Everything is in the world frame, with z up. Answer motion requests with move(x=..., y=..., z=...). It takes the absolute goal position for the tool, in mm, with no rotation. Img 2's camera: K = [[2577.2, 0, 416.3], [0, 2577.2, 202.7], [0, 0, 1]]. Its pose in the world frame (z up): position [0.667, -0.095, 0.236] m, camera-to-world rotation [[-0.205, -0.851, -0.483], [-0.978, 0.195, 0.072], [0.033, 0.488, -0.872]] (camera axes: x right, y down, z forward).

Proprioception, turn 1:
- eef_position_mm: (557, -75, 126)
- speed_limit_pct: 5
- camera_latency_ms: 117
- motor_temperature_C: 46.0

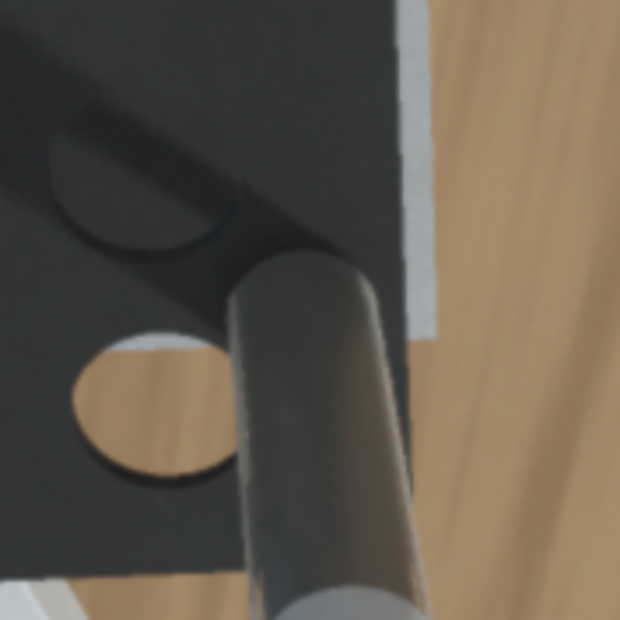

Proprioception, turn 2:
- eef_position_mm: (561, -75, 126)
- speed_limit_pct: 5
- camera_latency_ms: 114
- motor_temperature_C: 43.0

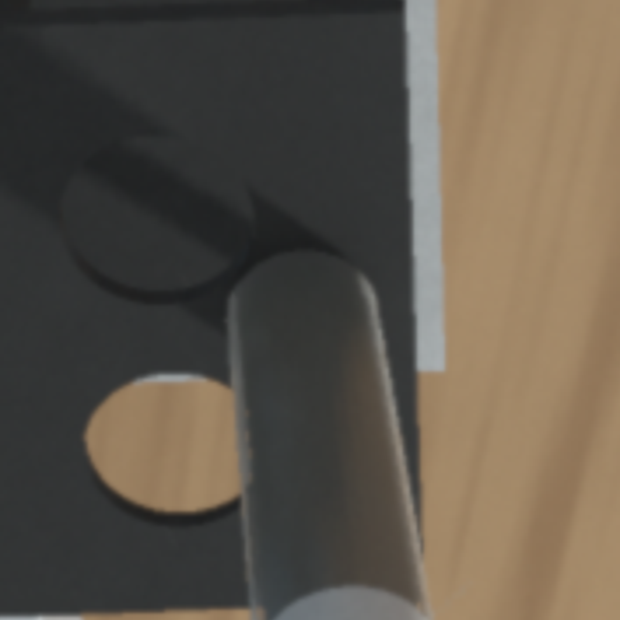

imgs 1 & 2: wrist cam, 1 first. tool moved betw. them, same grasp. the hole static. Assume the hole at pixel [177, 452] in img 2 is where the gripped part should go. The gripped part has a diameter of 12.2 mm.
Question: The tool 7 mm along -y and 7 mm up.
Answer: move(x=561, y=-82, z=133)

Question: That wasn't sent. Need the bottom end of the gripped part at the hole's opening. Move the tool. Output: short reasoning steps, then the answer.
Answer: Now at (561, -75, 126)
Move by (-12, 13, -1)
x: 561 - 12 = 549
y: -75 + 13 = -62
z: 126 - 1 = 125
So: move(x=549, y=-62, z=125)
